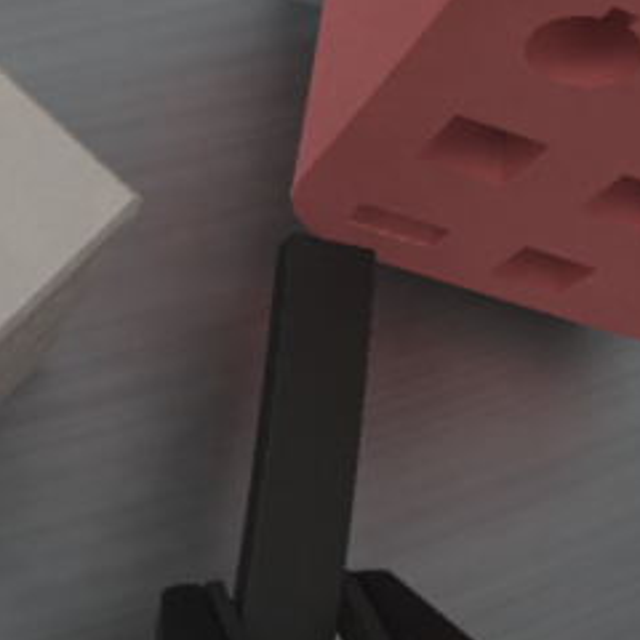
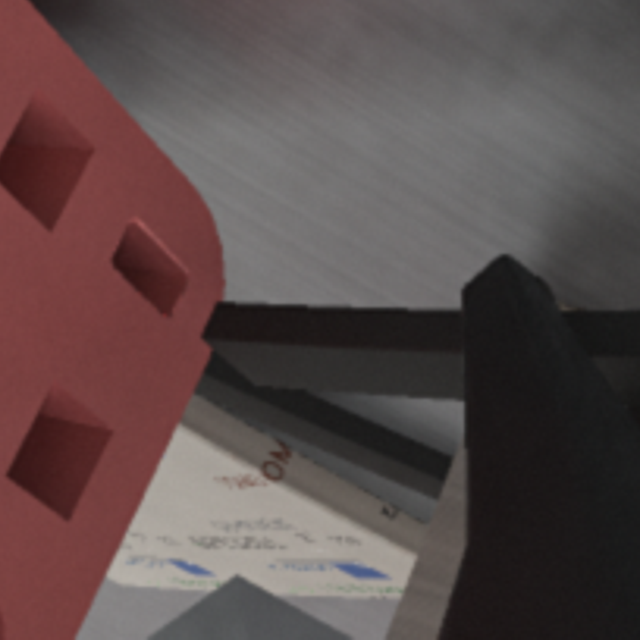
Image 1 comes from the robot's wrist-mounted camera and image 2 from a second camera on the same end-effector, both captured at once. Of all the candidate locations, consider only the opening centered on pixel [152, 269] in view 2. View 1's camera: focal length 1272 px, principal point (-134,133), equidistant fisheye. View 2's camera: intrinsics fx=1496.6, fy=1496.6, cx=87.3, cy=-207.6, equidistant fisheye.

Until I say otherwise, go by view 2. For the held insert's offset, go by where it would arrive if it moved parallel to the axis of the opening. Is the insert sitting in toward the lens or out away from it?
out

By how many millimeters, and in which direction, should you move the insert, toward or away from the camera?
6 mm toward the camera

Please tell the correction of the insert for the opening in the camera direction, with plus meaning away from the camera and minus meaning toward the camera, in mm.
-6 mm

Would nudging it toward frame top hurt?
No

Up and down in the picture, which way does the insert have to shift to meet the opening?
Up

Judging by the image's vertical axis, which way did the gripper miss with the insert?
Down

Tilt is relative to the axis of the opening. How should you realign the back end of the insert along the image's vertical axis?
Tilt it down

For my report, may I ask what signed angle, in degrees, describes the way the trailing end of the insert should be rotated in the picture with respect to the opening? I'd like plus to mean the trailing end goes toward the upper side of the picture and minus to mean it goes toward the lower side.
-2°

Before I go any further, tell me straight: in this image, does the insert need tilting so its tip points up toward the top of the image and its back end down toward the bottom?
Yes

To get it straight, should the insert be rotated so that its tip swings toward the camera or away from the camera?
Toward the camera
